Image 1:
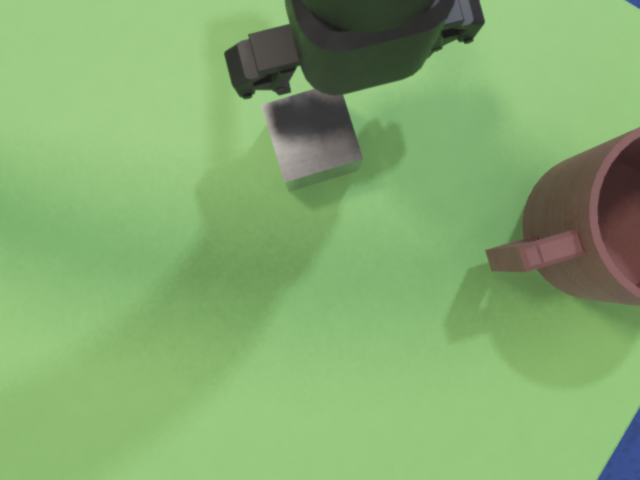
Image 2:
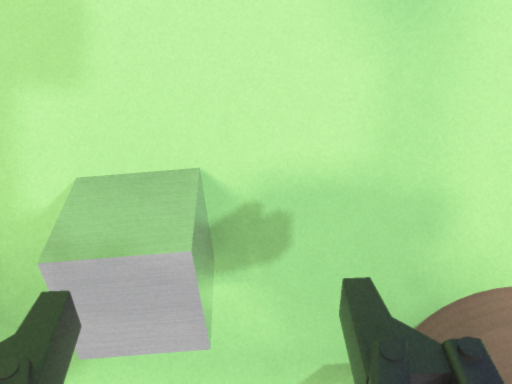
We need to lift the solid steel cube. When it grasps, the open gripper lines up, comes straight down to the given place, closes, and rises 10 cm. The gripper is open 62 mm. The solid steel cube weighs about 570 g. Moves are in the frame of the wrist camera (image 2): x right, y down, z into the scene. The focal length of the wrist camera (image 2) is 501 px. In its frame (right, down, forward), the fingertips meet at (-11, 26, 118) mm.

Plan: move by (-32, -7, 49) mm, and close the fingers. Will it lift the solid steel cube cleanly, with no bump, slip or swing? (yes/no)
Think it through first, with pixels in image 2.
Open fingertips: (32, 255) and (220, 247)
Their height above the table: 17 mm
Way in: clear.
The fingers overlap it by 25 mm from their tips.
Width at the pads: 42 mm
Once gripped, the pads press on it head-on.
Weight: about 570 g
Center of mass: (141, 260), 1 mm horizontally from the middle of where it's gripped
The pads can hold that.
Answer: yes

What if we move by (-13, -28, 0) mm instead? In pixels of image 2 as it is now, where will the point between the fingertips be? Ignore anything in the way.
(154, 183)

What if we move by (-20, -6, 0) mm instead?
(121, 277)

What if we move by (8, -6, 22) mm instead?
(244, 265)

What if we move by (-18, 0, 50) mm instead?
(169, 270)

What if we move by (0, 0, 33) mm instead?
(219, 280)

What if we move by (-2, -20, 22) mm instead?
(208, 212)

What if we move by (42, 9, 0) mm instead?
(387, 340)
